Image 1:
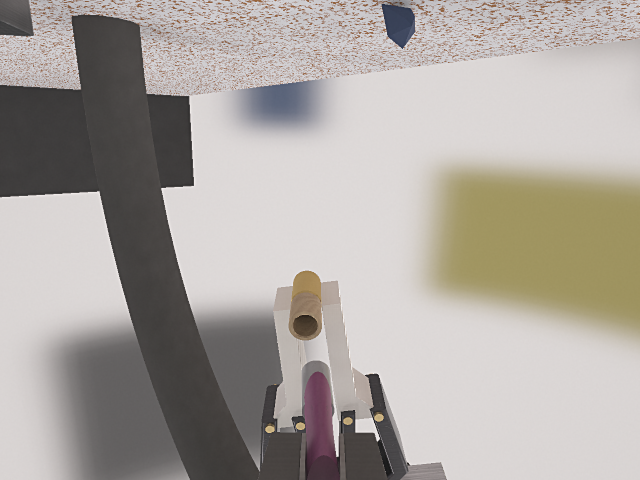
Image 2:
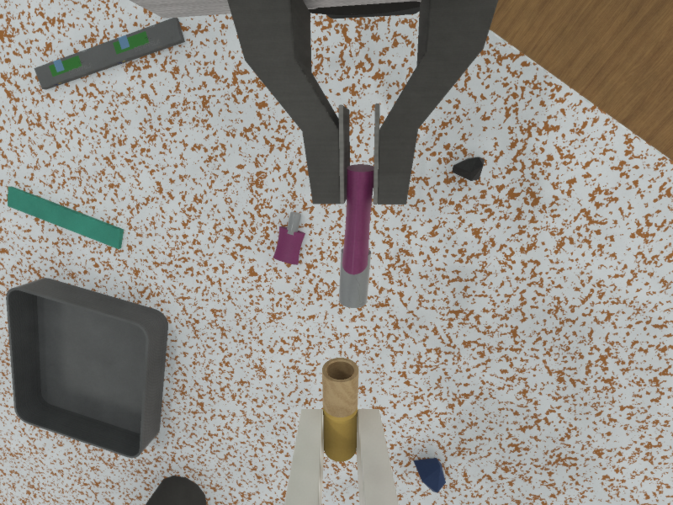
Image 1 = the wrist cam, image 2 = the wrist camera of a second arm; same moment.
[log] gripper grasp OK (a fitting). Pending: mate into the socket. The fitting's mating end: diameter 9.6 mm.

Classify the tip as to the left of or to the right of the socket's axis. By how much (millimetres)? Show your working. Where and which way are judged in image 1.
Tip at (315, 371), socket at (305, 326)
Gap along the axis ≈ 28.0 mm
Pushed straight in, it lands at (315, 325)
Its miss has a component of 10.2 px to the right
Scale that way ≈ 2.52 px/mm
Offset = 10.2 / 2.52 = 4.0 mm
So: 4.0 mm right

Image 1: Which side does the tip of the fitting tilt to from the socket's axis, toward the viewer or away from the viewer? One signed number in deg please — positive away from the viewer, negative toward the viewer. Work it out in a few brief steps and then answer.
If it were straight, the fitting would be seen about 38° from end-on
It's seen about 38° from end-on
Its rear end leans 38 - 38 = 0°
So: 0

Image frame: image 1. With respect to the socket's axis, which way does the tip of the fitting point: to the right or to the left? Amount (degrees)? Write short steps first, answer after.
Tip at (315, 371)
30 mm back along its center line: (320, 445)
If it were straight, that would be at (315, 445)
The difference has a component of 4.6 px to the right
At about 3.77 px/mm, that's 4.6 / 3.77 = 1.2 mm
Its rear end leans asin(1.2 / 30) = 2° that way, so its tip points to the left
So: 2° left
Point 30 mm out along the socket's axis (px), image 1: (303, 376)
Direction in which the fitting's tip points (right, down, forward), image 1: [-0.05, -0.35, 0.94]
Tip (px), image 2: (352, 301)
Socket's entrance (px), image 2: (340, 369)
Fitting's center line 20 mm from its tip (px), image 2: (356, 244)
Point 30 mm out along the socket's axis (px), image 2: (340, 295)
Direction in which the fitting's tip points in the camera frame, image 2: [-0.04, 0.94, 0.34]
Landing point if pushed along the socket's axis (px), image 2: (351, 369)
